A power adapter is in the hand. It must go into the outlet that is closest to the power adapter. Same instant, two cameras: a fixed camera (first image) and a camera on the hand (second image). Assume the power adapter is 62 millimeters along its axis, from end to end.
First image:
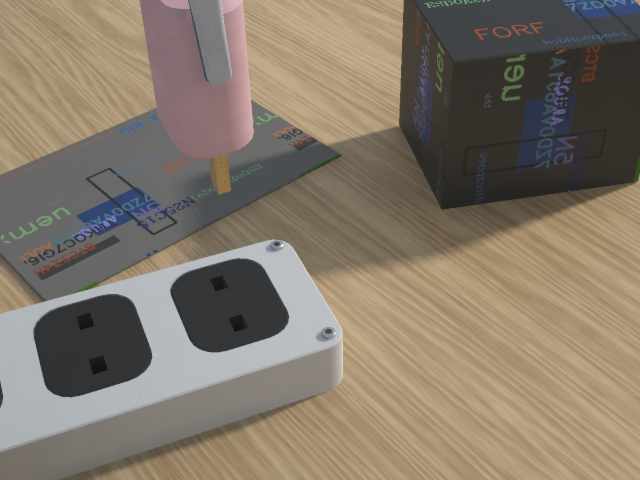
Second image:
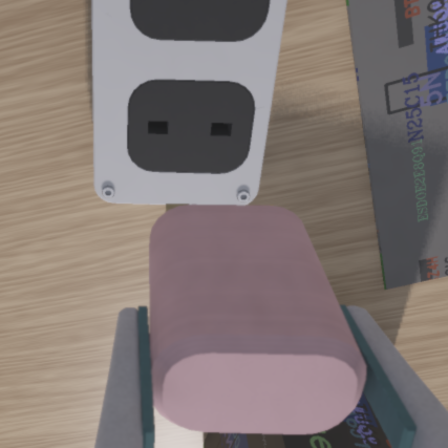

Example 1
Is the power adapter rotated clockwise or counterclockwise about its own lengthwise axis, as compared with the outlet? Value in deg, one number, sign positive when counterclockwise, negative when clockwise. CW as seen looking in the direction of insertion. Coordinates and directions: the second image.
1
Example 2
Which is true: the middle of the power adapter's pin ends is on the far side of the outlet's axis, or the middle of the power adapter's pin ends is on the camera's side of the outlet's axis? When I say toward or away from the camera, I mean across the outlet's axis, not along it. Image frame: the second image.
Far side
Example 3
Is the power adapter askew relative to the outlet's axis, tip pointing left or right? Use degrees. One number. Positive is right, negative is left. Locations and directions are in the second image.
0
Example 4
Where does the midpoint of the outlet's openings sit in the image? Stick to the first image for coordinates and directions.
[228, 302]
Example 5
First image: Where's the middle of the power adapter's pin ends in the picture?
[210, 169]
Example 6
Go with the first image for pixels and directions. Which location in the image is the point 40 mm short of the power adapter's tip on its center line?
[196, 55]
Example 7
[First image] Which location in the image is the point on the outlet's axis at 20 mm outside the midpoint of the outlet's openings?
[223, 259]
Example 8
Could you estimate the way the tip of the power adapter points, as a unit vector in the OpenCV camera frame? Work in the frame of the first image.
[0.02, 0.77, 0.64]
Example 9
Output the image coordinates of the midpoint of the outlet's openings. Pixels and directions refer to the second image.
[189, 128]
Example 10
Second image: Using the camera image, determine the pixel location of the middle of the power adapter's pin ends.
[218, 209]
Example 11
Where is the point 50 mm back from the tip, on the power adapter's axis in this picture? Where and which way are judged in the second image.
[247, 345]
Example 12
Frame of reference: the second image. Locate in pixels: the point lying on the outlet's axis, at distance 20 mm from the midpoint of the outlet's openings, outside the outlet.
[193, 153]
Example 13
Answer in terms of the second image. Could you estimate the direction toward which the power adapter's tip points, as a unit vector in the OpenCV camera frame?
[0.03, -0.49, 0.87]
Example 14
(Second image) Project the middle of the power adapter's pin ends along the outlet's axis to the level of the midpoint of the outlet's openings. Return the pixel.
[201, 129]
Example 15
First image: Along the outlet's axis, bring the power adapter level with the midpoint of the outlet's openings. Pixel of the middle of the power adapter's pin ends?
[225, 295]
